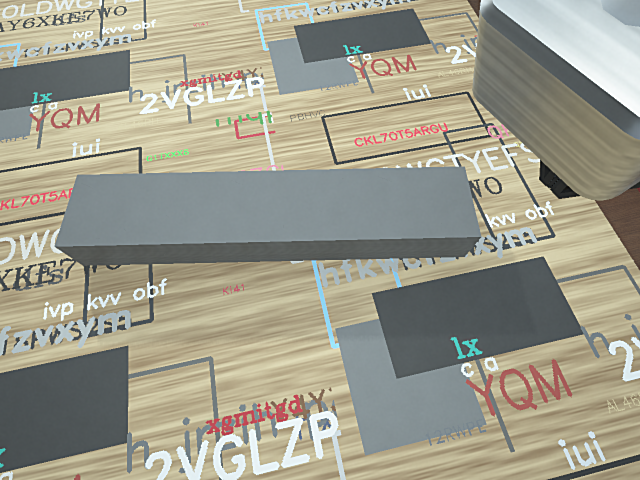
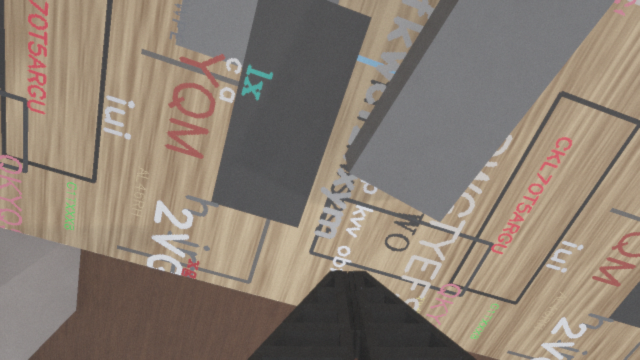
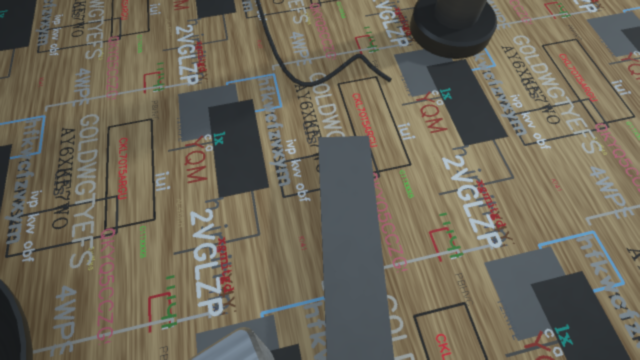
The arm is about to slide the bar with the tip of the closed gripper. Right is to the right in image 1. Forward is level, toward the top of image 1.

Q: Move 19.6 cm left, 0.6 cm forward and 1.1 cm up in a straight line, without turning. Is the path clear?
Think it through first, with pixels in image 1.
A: Path of the gripper's tip: (557, 184) to (136, 161)
Height above the table: 4.8 cm to 5.8 cm
Nothing is in the way.
Answer: Yes
